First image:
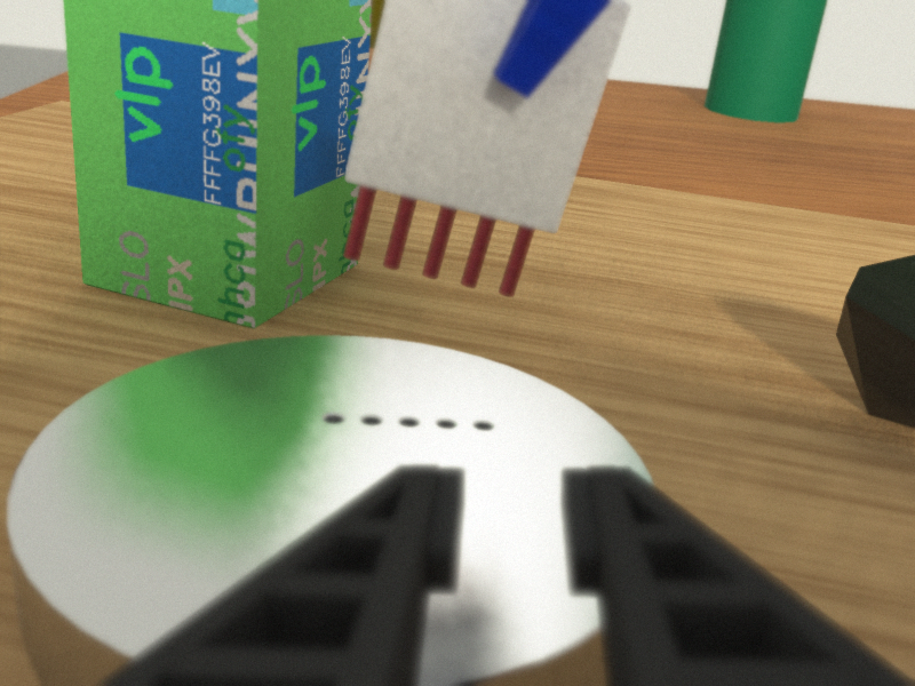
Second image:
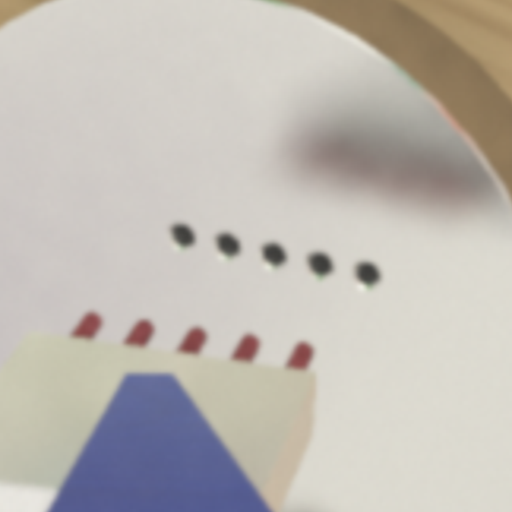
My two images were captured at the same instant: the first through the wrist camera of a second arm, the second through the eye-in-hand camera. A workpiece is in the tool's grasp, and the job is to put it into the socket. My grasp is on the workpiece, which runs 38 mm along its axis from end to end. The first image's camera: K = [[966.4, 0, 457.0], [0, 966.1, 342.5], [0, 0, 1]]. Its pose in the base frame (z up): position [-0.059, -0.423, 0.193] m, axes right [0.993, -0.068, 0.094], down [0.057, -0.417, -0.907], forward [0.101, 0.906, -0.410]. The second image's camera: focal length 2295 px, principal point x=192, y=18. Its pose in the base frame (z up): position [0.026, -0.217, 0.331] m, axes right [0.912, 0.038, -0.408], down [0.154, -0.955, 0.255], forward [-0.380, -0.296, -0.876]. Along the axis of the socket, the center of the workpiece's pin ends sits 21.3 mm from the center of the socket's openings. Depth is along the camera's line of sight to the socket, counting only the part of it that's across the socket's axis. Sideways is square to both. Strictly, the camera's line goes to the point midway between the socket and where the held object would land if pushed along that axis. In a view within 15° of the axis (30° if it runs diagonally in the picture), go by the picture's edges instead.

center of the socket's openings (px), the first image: x=409, y=421
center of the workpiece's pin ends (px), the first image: x=429, y=275
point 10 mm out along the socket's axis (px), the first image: x=414, y=355
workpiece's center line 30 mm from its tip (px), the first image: x=496, y=38
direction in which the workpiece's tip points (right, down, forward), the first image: [-0.27, 0.88, 0.38]
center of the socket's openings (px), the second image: x=272, y=255
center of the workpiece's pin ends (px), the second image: x=197, y=336
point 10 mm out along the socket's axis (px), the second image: x=234, y=291
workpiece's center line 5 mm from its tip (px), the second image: x=184, y=358
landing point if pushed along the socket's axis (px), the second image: x=282, y=257
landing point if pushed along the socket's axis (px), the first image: x=417, y=421
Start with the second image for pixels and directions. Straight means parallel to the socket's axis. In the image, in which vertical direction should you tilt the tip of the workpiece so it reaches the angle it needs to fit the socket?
Down
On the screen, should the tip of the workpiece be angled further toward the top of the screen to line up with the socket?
No
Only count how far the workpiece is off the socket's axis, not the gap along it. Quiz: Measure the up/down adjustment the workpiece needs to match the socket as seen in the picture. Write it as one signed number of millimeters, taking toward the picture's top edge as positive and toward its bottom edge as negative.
+1 mm
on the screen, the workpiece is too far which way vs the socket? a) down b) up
a
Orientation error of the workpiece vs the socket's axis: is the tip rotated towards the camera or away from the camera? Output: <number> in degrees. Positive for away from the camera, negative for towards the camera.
7
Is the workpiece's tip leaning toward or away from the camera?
It's leaning away from the camera.
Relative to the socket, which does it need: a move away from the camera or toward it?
away
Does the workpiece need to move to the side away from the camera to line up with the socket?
Yes
